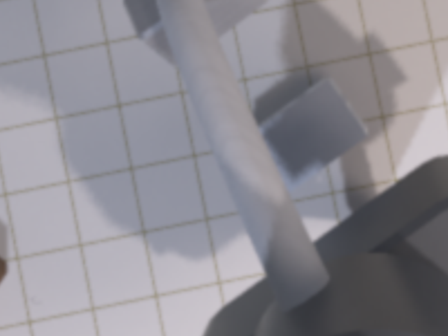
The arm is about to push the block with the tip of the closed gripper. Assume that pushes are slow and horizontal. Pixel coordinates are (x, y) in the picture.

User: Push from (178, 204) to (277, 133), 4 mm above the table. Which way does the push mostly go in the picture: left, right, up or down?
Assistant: right

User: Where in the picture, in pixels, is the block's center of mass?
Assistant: (307, 133)

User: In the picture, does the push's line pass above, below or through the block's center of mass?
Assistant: Above it

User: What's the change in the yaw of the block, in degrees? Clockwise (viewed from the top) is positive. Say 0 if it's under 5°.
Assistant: 15
